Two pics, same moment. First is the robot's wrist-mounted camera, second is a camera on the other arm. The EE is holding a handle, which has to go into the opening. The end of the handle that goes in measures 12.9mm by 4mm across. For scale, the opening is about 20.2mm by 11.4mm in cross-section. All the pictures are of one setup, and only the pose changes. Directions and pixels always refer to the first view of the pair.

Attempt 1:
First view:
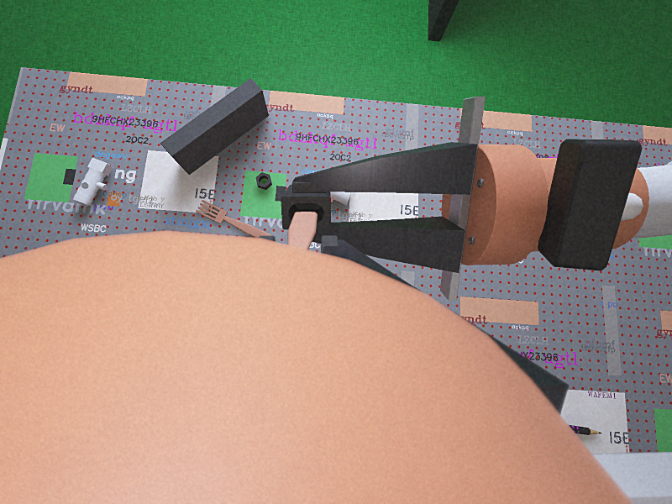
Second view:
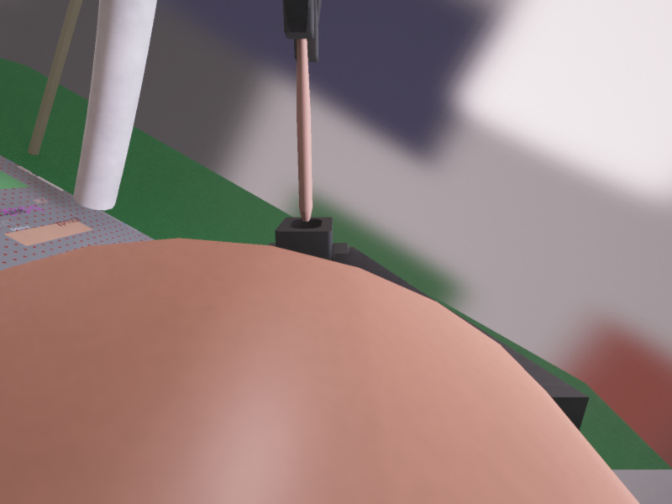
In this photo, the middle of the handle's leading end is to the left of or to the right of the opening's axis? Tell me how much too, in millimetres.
0.0 mm

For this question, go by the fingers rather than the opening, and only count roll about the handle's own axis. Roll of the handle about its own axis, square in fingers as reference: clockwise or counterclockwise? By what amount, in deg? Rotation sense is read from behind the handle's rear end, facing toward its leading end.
0.0°

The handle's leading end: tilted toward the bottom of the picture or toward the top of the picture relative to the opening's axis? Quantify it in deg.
0.0°

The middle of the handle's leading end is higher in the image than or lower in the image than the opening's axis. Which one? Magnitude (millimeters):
0.0 mm

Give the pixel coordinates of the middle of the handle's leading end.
(306, 213)

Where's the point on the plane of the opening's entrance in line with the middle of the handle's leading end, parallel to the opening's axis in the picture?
(306, 213)

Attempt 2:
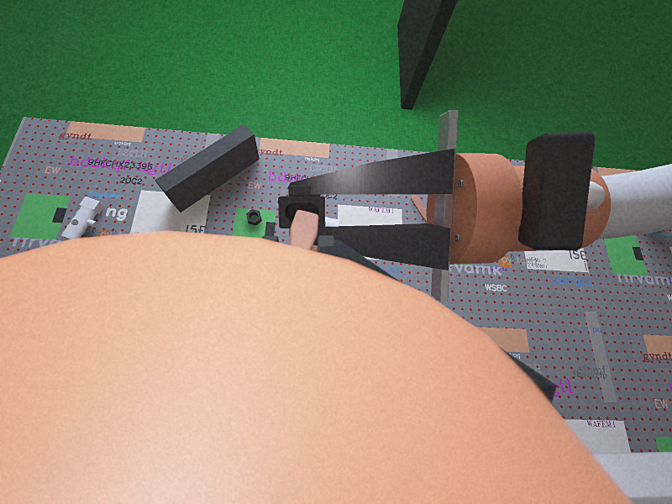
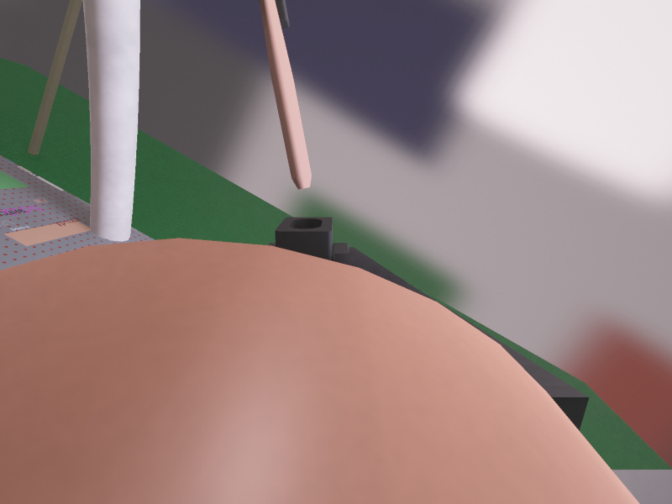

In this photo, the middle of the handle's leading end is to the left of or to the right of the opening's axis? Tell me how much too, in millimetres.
right, 3.4 mm

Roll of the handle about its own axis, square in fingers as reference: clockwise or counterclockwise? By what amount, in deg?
clockwise, 14.1°

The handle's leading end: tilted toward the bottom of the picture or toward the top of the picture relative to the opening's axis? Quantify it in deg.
up, 10.1°

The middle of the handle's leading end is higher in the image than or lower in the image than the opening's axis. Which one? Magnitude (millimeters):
lower, 0.2 mm

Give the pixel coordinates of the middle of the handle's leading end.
(307, 213)

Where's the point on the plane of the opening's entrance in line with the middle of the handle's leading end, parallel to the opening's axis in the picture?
(307, 212)
